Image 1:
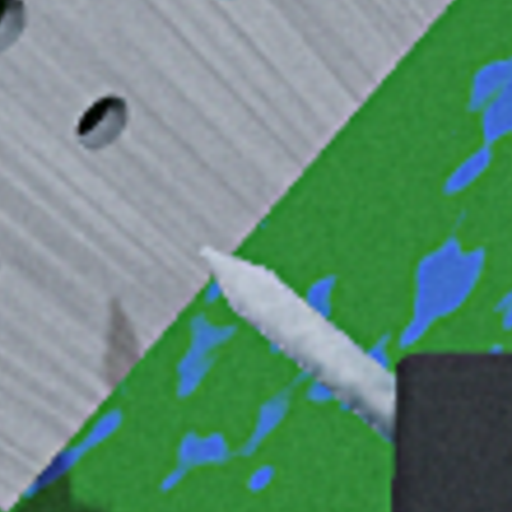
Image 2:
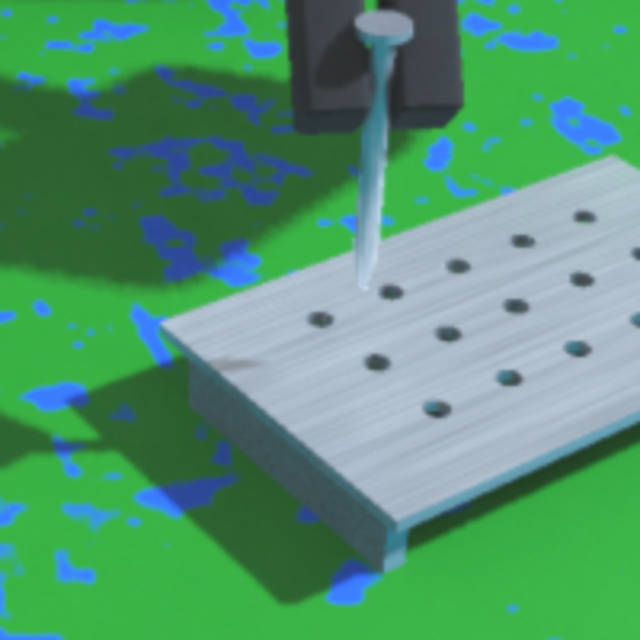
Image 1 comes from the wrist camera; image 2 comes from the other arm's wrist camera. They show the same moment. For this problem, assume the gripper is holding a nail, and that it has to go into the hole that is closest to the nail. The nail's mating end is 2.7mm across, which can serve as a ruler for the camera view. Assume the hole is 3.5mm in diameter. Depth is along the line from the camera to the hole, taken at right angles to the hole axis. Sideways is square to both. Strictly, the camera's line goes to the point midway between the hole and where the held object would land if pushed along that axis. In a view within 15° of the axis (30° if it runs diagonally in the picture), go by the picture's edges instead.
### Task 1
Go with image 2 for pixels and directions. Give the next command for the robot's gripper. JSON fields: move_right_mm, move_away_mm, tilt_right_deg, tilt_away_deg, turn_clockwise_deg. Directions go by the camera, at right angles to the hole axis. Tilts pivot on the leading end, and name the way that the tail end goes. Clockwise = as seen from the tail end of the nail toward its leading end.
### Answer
{"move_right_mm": 2.4, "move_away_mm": -0.2, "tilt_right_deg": 0, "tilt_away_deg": 0, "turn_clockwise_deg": 0}
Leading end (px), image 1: [203, 250]
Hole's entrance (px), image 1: [102, 123]
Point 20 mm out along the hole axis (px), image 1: [337, 318]
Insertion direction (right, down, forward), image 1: [-0.66, -0.56, 0.49]
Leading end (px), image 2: [362, 290]
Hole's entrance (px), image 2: [376, 362]
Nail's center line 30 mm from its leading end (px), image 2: [382, 40]
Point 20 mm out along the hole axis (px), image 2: [390, 211]
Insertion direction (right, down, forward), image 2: [-0.02, 0.74, 0.67]
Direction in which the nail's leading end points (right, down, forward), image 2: [-0.02, 0.74, 0.67]
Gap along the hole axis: 9.6 mm
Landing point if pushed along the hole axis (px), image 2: [356, 360]
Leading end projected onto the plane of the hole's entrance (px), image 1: [97, 160]

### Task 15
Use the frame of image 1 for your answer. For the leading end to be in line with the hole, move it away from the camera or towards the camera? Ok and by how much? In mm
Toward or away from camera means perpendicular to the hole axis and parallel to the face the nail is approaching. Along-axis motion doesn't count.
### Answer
Towards, 1.6 mm

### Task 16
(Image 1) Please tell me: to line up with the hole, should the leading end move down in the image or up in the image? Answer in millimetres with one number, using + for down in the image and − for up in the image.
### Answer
-1.7

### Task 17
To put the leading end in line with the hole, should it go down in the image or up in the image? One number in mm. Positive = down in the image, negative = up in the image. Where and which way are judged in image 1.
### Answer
-1.7
